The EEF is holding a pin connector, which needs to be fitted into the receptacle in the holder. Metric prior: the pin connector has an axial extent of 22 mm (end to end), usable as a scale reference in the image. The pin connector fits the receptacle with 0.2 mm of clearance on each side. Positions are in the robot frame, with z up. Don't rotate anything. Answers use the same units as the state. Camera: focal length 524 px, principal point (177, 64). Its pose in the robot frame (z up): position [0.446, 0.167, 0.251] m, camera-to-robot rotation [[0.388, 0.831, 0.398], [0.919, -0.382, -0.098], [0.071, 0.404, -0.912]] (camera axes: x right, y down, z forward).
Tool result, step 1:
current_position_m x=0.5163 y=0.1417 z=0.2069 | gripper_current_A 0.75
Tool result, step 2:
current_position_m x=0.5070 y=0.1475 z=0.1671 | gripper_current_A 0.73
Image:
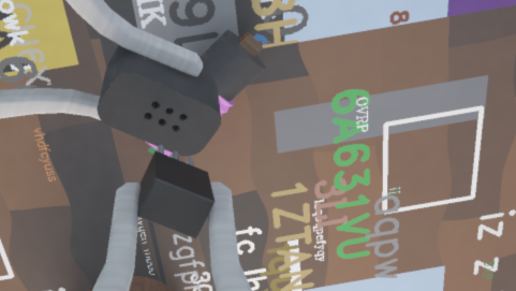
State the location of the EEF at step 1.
x=0.5163 y=0.1417 z=0.2069
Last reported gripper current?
0.73 A
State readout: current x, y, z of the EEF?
x=0.5070 y=0.1475 z=0.1671
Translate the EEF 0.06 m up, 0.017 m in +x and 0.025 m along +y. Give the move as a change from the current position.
x=0.0170 y=0.0250 z=0.0600
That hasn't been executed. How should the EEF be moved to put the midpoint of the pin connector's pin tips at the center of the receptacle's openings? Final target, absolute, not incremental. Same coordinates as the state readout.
x=0.5000 y=0.1494 z=0.1605
